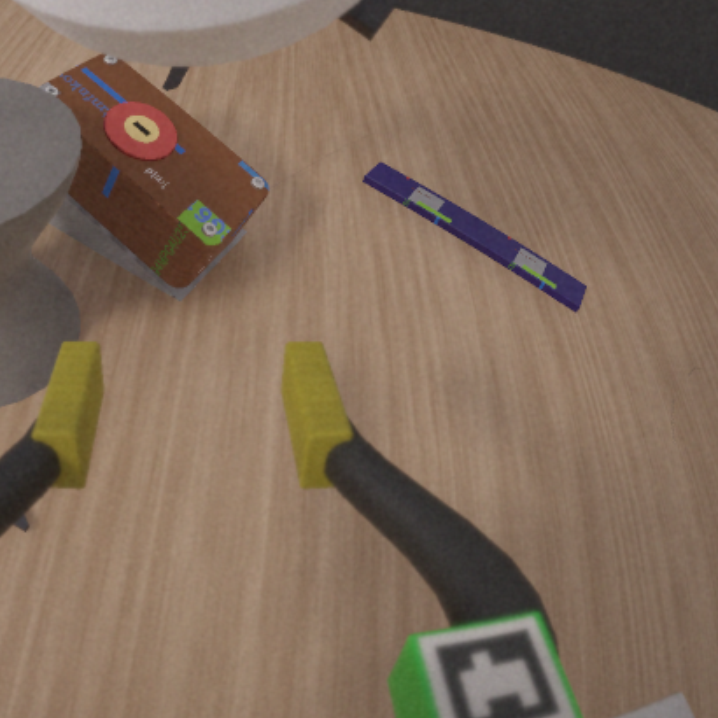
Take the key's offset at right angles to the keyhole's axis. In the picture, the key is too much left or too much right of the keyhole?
Too much right
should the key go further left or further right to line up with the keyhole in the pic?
further left
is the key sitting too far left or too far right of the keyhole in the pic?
too far right
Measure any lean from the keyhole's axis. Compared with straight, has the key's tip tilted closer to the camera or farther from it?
Closer to the camera.
